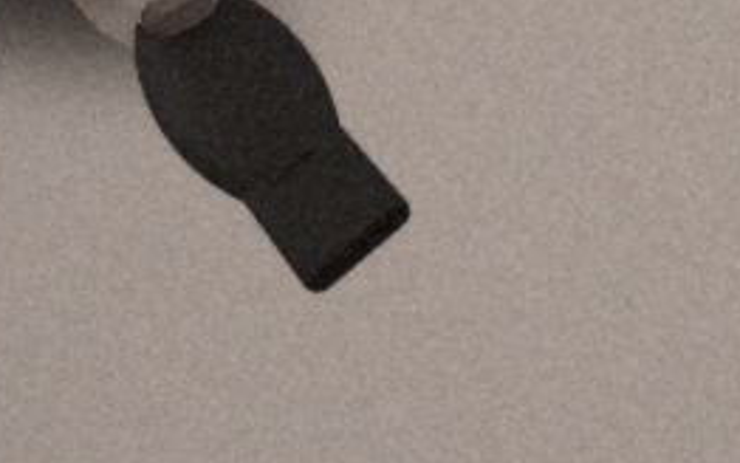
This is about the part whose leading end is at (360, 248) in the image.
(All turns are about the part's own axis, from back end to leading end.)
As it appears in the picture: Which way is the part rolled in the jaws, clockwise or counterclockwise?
counterclockwise
